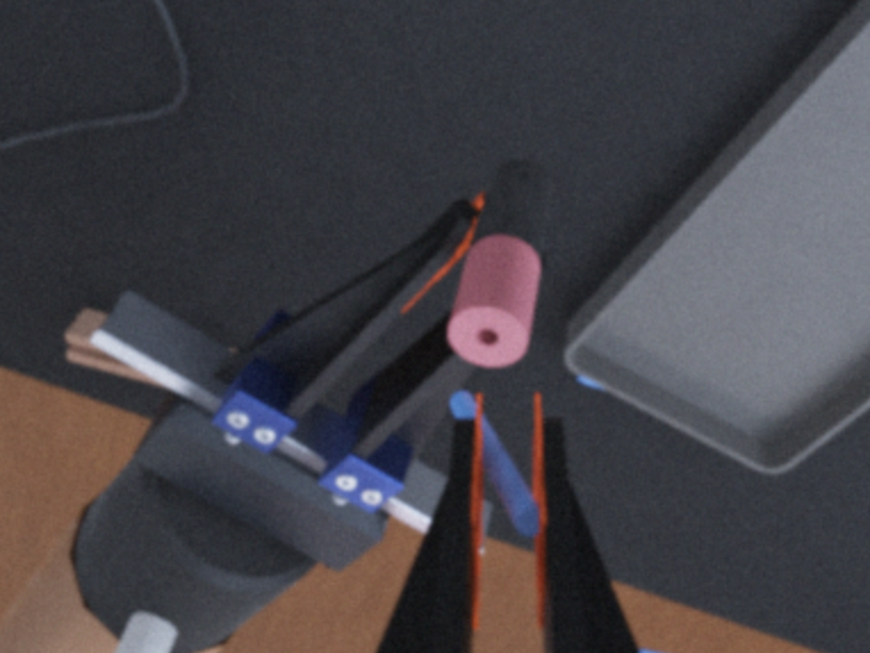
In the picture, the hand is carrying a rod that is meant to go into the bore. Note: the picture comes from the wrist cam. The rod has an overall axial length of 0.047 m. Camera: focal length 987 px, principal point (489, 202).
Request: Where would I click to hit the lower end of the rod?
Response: (461, 402)
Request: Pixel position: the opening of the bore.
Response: (487, 337)
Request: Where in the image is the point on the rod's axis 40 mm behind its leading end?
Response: (518, 500)
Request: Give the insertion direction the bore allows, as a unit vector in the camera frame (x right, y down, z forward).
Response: [0.15, -0.57, 0.81]
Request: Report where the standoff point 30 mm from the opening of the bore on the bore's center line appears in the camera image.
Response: (461, 458)
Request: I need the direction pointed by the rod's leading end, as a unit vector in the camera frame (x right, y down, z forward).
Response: [-0.23, -0.16, 0.96]
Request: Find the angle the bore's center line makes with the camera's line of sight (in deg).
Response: 43.8°
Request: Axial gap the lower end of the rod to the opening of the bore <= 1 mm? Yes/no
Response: No
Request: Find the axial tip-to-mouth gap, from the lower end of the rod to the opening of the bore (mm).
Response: 15.6 mm
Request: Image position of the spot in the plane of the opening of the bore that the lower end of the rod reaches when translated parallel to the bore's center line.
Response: (475, 343)
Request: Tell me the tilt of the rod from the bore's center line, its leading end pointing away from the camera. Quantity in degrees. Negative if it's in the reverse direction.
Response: 29.9
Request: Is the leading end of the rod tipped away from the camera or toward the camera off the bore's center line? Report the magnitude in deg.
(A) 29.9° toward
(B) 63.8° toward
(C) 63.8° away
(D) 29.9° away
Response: D
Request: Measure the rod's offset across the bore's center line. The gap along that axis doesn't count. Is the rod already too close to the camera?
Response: No
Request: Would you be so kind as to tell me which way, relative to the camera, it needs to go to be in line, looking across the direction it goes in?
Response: Toward the camera
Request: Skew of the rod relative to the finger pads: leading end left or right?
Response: Left
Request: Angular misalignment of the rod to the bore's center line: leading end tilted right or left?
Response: Left
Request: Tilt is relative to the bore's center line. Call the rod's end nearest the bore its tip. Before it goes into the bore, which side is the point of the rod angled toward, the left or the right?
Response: It's angled toward the left.
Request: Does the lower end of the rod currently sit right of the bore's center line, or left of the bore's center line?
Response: Left
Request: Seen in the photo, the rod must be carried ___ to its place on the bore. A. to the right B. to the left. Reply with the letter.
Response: A
